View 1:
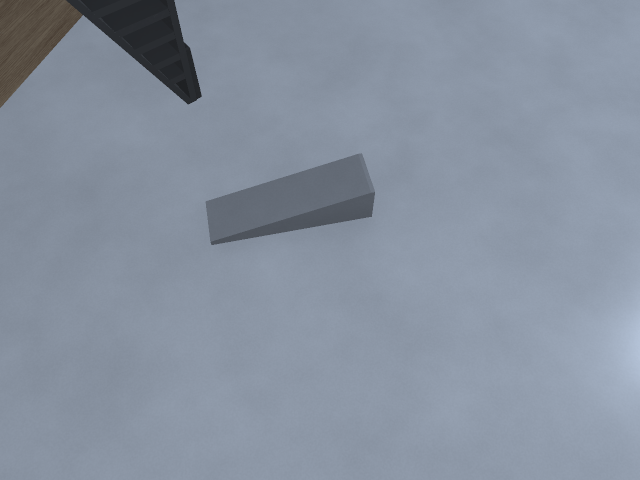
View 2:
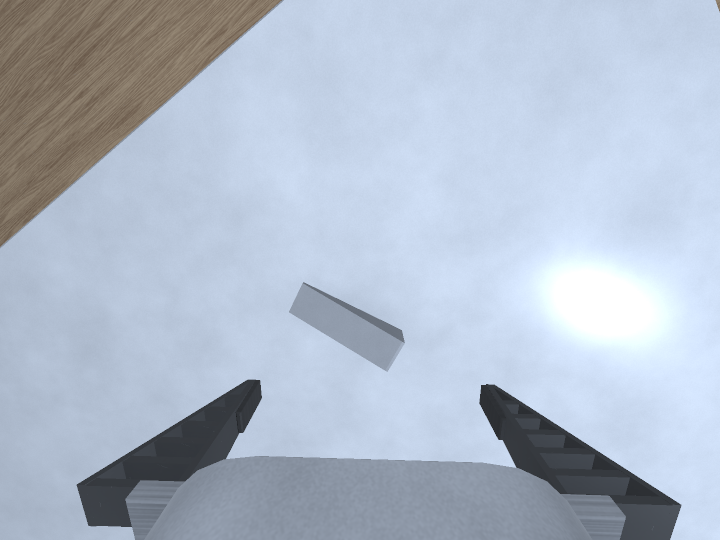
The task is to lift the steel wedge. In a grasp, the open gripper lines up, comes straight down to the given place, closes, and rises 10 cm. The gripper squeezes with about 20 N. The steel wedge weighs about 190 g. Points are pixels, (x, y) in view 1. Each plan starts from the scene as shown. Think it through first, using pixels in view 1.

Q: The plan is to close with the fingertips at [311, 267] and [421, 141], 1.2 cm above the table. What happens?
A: Way in: clear.
The fingers overlap it by 0.9 cm from their tips.
They meet a corner or a slope.
That's too steep for friction to hold.
Answer: It slips out as the fingers close.

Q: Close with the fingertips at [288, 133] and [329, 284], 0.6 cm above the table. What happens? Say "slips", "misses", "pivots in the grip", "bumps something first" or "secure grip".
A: Way in: clear.
The fingers overlap it by 0.9 cm from their tips.
Width at the pads: 2.4 cm
Once gripped, the pads press on it head-on.
Weight: about 190 g
Center of mass: [307, 199], 0.1 cm horizontally from the middle of where it's gripped
The pads can hold that.
Answer: secure grip

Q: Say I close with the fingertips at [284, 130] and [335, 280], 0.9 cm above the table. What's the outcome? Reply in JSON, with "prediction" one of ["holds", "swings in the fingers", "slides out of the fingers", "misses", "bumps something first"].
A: Way in: clear.
The fingers overlap it by 0.6 cm from their tips.
Width at the pads: 2.4 cm
Once gripped, the pads press on it head-on.
Weight: about 190 g
Center of mass: [307, 199], 0.0 cm horizontally from the middle of where it's gripped
The pads can hold that.
Answer: {"prediction": "holds"}

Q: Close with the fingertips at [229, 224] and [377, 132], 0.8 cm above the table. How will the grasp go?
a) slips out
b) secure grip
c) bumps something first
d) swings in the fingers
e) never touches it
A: Way in: clear.
The fingers overlap it by 0.8 cm from their tips.
They meet a corner or a slope.
That's too steep for friction to hold.
Answer: a

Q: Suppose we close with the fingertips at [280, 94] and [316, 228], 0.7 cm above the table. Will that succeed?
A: Way in: clear.
The fingers overlap it by 0.8 cm from their tips.
Width at the pads: 2.4 cm
Once gripped, the pads press on it head-on.
Weight: about 190 g
Center of mass: [307, 199], 0.1 cm horizontally from the middle of where it's gripped
The pads can hold that.
Answer: Yes
